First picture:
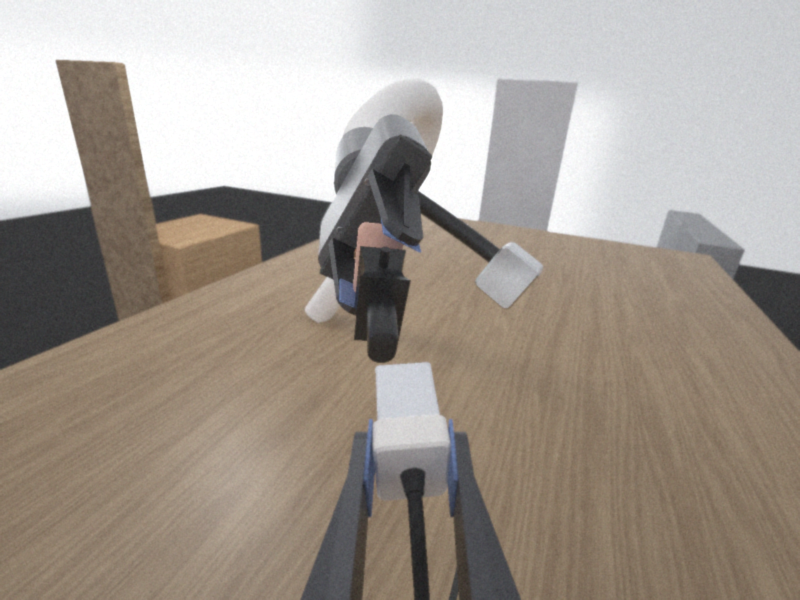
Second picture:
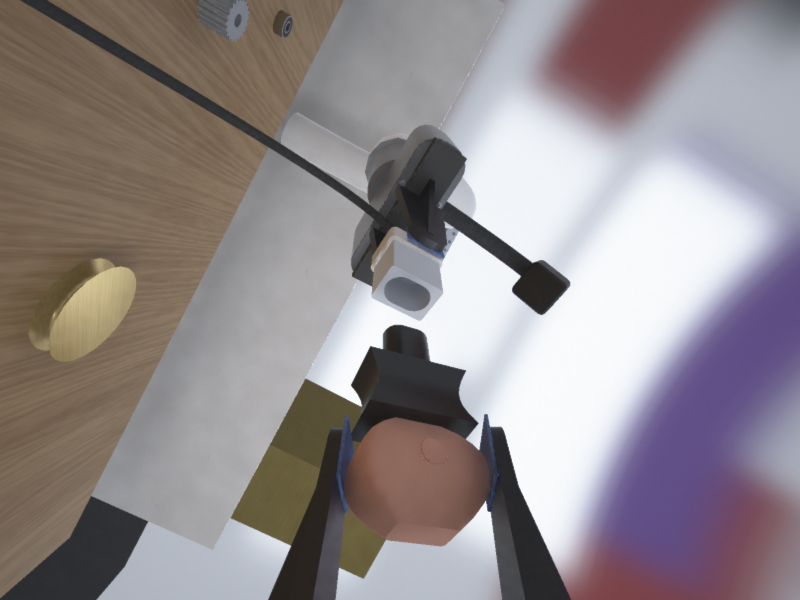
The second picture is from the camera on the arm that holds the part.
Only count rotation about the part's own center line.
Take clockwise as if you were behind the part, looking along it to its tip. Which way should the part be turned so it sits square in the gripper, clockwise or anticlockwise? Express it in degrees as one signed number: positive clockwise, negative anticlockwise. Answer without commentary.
-24
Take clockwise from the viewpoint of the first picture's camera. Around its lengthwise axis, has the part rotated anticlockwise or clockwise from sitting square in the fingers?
Anticlockwise
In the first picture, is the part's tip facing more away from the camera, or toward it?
Toward
